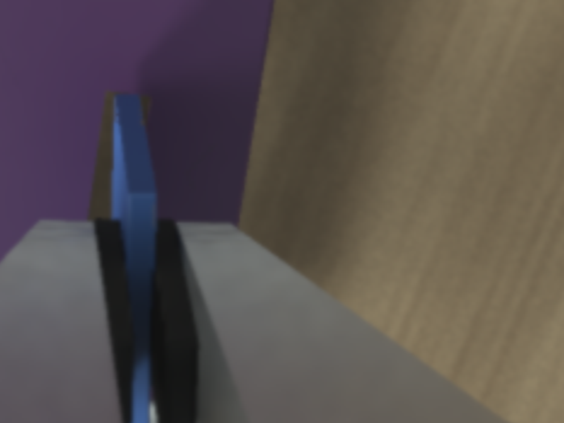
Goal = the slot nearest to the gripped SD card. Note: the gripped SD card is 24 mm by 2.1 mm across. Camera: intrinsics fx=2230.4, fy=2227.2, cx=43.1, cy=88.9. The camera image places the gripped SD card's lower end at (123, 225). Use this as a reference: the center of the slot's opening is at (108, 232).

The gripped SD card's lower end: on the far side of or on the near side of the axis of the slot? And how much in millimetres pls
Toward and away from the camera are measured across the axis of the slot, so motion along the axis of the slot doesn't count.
Near side, 1 mm
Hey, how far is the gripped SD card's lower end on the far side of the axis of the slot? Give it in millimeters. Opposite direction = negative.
-1
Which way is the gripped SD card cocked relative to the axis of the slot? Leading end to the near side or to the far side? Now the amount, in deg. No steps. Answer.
Far side, 1°
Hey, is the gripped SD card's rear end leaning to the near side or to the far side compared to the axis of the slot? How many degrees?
Near side, 1°
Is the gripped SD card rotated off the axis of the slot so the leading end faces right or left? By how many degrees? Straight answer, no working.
0°
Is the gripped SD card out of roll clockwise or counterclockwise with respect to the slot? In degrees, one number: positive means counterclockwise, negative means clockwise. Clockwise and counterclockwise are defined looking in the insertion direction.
6
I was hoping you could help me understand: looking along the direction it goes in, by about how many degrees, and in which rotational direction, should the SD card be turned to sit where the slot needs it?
6° clockwise
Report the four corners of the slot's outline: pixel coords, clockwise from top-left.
(105, 90), (152, 96), (111, 369), (66, 364)
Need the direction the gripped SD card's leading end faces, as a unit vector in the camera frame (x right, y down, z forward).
[0.00, -0.23, 0.97]
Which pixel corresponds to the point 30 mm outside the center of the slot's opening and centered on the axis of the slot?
(123, 354)
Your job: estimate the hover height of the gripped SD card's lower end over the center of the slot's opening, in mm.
2 mm
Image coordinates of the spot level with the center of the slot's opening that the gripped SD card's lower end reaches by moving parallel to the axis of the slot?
(122, 218)
